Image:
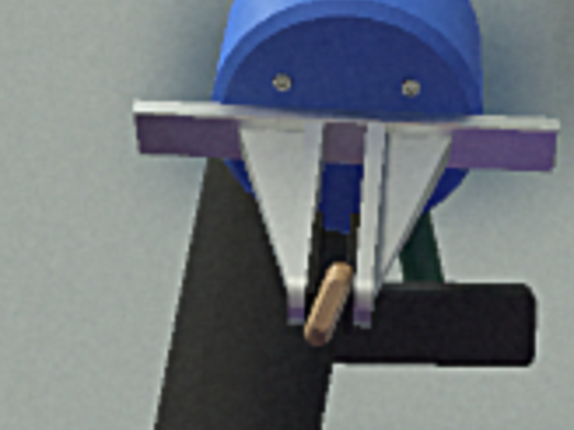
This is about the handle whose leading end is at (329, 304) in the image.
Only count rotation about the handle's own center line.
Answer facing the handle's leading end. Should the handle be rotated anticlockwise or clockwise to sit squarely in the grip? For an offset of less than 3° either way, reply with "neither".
Anticlockwise
